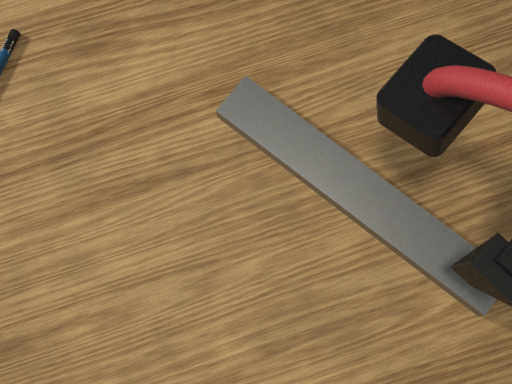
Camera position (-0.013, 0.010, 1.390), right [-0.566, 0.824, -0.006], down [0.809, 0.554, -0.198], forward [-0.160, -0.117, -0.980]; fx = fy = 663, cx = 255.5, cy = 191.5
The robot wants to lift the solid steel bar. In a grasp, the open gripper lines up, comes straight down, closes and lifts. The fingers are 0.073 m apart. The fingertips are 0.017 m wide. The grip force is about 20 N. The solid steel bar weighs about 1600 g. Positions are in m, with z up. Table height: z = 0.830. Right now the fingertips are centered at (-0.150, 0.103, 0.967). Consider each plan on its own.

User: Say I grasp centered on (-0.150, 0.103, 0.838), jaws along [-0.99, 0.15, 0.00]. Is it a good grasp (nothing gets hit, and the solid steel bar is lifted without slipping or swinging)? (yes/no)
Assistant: no

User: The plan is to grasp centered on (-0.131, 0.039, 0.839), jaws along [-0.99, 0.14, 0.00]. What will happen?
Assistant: A finger hits the solid steel bar on the way in.
